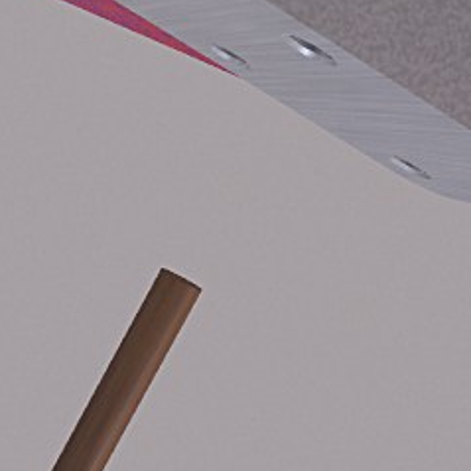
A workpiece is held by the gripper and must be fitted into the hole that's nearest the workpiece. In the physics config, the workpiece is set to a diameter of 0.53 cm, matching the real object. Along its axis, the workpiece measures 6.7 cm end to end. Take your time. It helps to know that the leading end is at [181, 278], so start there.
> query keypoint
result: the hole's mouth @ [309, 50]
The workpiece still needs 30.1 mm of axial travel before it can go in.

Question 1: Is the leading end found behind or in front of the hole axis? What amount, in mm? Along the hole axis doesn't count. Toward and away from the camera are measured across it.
3 mm in front
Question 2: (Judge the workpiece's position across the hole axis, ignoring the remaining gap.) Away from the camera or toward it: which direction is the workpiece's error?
Toward the camera.
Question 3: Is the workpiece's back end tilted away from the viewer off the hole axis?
yes
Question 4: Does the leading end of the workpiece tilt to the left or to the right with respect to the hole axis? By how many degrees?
1° left
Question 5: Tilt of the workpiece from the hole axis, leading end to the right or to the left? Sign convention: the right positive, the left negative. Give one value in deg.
-1
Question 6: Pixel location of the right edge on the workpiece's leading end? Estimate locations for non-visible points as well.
[202, 289]
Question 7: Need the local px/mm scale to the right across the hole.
8.7
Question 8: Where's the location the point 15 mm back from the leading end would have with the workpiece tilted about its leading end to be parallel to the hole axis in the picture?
[117, 392]
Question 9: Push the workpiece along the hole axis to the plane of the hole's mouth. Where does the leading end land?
[313, 46]
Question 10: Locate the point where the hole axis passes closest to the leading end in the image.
[180, 278]
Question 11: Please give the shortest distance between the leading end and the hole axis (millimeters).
3
